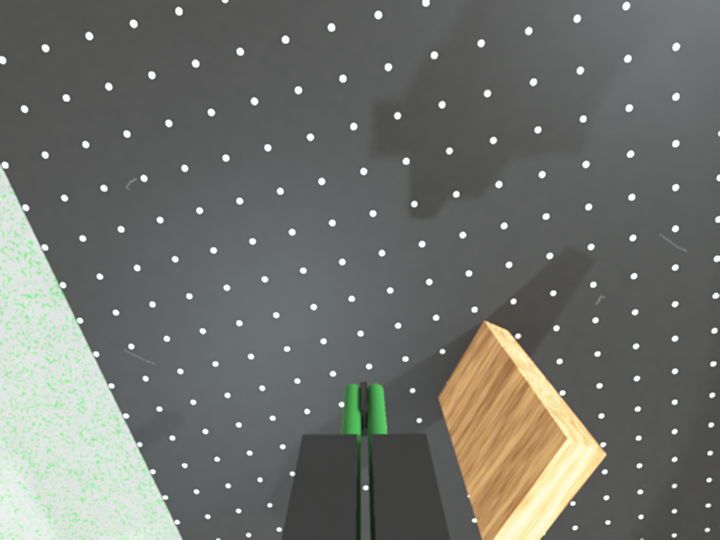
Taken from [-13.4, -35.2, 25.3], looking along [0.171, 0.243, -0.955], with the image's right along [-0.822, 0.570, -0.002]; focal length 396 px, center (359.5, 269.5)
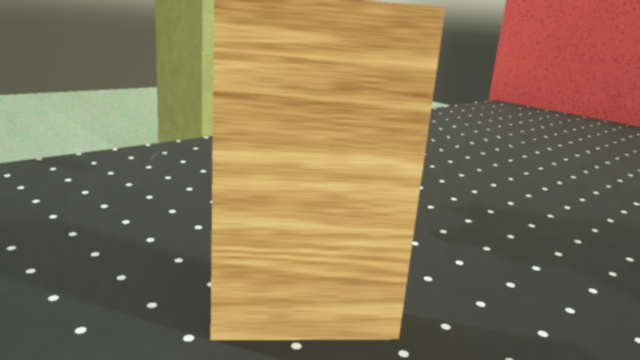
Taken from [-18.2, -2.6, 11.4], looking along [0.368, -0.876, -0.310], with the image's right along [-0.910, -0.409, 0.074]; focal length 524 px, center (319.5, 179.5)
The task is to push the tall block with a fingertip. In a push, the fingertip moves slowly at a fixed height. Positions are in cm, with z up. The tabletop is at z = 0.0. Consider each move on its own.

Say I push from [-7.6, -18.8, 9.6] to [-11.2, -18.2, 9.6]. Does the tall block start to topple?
Yes.

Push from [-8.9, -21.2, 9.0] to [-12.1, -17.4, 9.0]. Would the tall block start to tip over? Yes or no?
Yes
